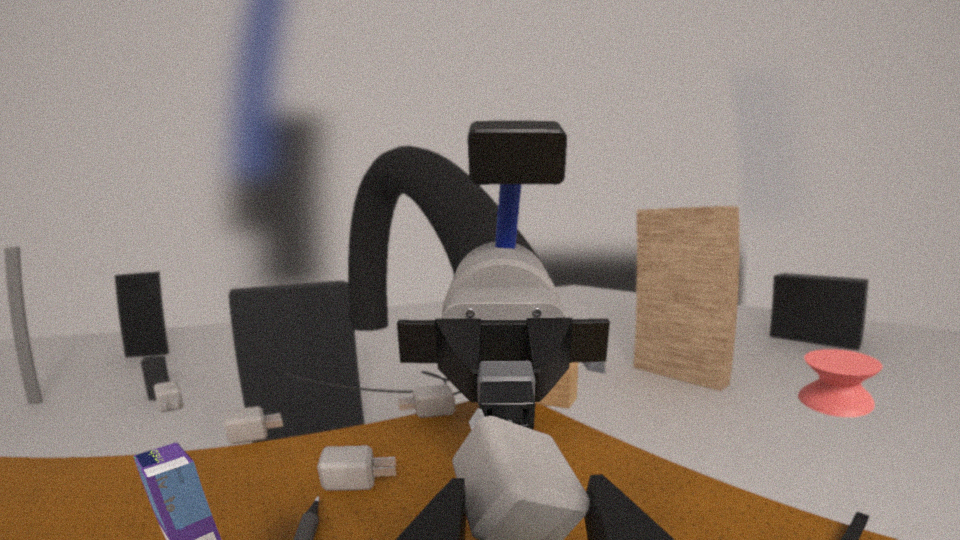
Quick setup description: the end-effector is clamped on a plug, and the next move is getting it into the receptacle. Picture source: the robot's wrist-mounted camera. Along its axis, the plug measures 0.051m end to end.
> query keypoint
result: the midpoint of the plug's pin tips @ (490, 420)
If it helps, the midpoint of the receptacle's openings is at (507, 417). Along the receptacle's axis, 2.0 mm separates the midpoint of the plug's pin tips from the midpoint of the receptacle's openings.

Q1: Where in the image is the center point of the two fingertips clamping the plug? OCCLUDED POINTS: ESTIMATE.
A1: (526, 493)
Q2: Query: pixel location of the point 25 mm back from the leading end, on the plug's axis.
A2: (510, 466)
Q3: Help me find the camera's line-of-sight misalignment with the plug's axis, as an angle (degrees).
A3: 38
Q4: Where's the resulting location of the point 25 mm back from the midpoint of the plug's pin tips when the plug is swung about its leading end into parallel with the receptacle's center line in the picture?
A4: (489, 465)
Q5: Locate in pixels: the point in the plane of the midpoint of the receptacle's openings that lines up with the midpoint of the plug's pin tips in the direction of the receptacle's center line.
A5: (490, 417)
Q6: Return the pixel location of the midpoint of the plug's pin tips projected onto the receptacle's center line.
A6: (507, 420)
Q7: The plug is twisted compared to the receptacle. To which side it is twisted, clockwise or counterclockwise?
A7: Clockwise
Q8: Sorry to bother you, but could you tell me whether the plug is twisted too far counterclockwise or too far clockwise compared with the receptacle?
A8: Clockwise
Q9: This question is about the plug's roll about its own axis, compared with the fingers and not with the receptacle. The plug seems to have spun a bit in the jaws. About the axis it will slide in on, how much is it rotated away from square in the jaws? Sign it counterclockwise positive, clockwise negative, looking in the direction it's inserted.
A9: -32°
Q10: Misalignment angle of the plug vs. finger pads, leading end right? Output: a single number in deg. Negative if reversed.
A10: -14
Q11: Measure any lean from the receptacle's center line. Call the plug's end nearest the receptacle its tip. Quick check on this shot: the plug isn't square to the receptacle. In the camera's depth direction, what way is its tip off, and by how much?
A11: Toward the camera, 2°
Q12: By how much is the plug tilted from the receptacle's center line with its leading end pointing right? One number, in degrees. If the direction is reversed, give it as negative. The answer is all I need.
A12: -14
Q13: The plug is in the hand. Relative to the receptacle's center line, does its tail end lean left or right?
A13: Right
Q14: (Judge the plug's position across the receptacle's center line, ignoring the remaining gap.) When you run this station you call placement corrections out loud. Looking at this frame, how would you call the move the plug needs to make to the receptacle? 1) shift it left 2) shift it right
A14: 2
